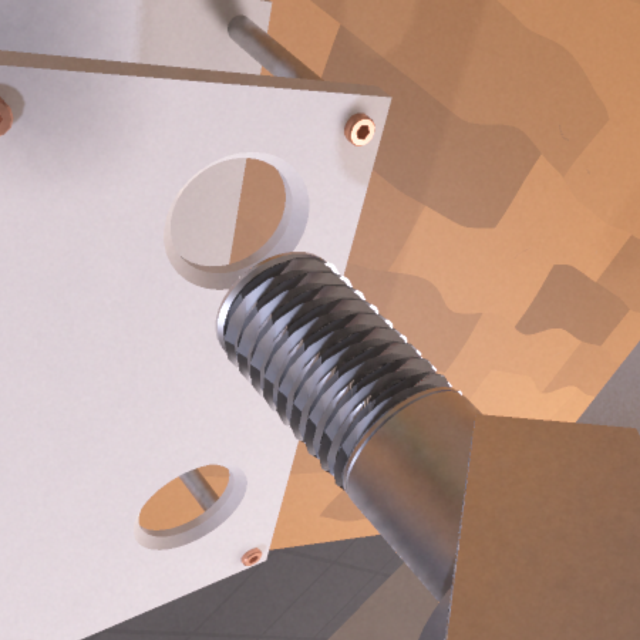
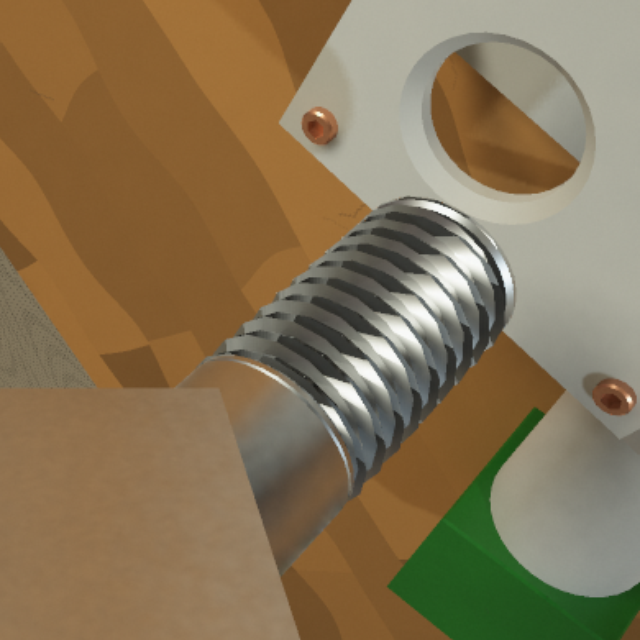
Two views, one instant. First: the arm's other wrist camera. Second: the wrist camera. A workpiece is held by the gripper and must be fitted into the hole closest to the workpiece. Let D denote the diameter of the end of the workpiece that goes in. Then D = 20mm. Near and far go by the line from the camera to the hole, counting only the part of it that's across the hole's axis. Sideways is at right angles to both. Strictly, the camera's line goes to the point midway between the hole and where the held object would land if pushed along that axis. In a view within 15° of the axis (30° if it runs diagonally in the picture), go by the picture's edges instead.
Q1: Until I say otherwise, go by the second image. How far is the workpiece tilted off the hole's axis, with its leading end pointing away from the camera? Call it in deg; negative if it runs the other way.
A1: 0

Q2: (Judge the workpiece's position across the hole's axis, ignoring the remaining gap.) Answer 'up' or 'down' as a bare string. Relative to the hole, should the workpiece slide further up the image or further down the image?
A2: up

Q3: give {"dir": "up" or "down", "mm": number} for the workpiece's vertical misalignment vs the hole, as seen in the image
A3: {"dir": "down", "mm": 7}

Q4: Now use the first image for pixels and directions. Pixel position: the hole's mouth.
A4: (241, 224)

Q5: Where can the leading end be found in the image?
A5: (277, 307)

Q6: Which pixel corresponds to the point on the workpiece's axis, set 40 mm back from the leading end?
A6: (453, 496)

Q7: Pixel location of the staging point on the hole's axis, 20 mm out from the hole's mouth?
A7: (310, 296)

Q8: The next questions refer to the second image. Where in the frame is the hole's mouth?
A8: (491, 133)

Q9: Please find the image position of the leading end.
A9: (435, 271)

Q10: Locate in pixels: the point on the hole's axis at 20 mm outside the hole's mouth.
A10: (400, 216)

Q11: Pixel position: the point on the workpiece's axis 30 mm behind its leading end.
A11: (272, 433)

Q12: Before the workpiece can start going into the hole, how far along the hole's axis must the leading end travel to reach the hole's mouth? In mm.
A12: 22 mm

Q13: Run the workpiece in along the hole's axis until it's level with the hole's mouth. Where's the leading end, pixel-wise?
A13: (532, 175)

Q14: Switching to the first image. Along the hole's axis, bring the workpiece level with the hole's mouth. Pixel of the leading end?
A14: (199, 224)
